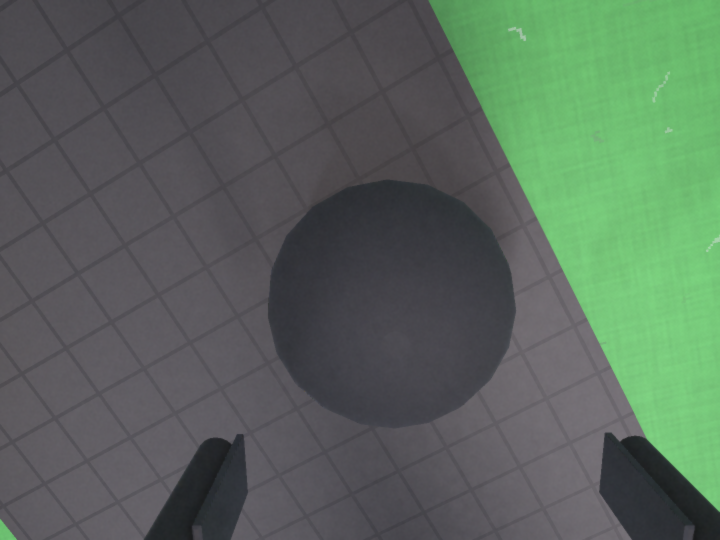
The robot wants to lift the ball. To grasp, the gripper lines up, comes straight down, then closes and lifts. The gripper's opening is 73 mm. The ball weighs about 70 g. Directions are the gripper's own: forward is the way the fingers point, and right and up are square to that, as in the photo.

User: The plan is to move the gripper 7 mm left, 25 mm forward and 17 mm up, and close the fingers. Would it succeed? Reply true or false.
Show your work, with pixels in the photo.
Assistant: Open fingertips: (237, 344) and (531, 341)
Their height above the table: 35 mm
Way in: clear.
The fingers overlap it by 26 mm from their tips.
Width at the pads: 59 mm
Once gripped, the pads press on it about 15° from head-on.
Weight: about 70 g
Center of mass: (389, 302), 9 mm horizontally from the middle of where it's gripped
The pads can hold that.
Answer: true

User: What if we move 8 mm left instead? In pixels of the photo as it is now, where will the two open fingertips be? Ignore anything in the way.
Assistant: (207, 463) and (560, 462)

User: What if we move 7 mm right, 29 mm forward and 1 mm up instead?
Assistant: (299, 395) and (578, 393)

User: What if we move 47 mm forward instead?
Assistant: (284, 371) and (529, 369)

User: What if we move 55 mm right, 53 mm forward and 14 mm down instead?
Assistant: (462, 405) and (699, 403)
